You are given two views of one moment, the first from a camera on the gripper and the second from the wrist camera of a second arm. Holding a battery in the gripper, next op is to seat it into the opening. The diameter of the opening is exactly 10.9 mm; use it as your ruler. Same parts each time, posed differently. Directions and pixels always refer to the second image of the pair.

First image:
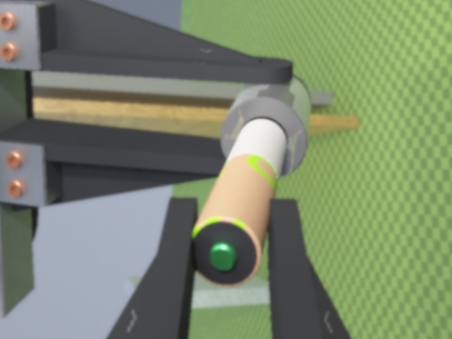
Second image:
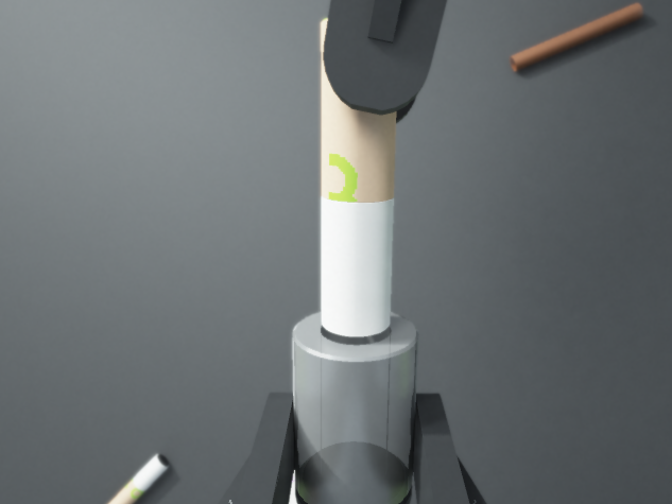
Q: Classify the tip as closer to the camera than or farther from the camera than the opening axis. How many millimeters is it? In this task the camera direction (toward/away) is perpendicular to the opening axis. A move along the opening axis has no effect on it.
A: 0.0 mm
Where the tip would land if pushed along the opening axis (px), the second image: (355, 329)

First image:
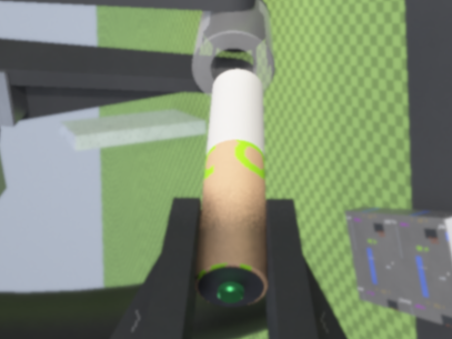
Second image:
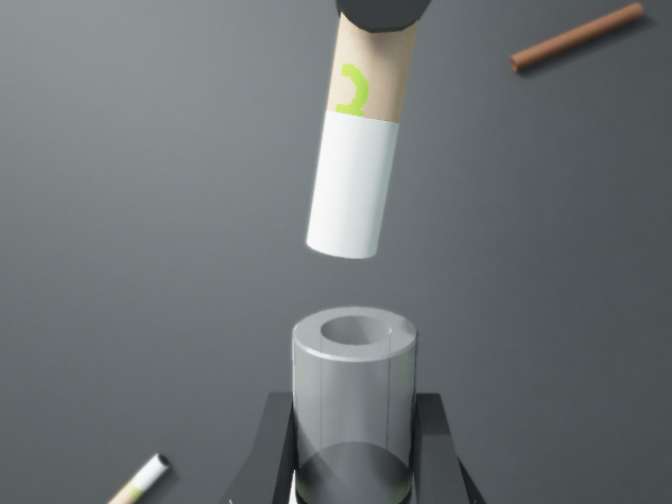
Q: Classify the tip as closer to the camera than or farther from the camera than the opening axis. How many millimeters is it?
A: 1.2 mm farther
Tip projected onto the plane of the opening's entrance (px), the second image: (340, 326)

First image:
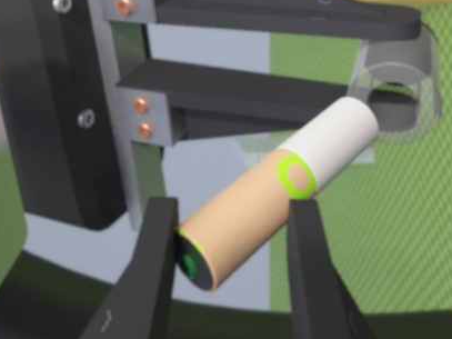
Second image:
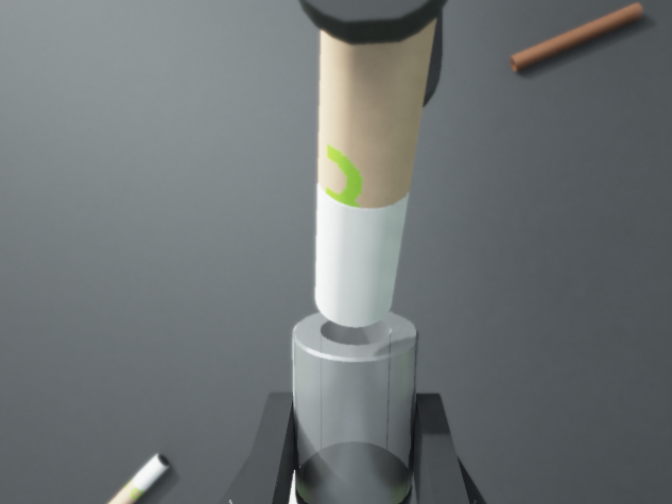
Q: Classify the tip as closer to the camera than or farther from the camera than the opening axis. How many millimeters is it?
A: 6.7 mm closer
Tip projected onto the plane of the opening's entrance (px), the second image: (353, 349)
